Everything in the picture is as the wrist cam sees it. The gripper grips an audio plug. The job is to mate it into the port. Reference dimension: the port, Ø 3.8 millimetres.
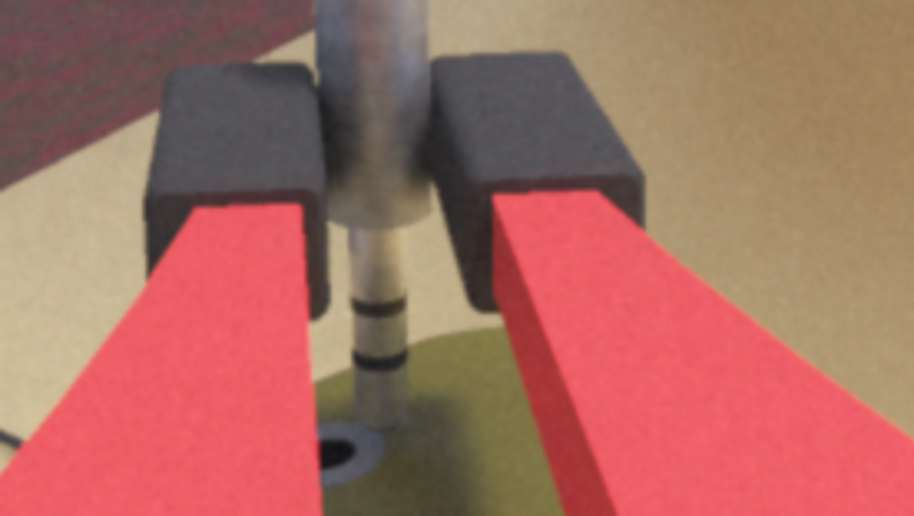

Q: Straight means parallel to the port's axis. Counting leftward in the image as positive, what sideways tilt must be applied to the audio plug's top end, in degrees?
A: 7°
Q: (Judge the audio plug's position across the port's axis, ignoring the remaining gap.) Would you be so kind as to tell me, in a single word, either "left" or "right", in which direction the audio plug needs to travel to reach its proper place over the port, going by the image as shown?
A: left
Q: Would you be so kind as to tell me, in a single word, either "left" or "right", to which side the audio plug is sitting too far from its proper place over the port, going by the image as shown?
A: right
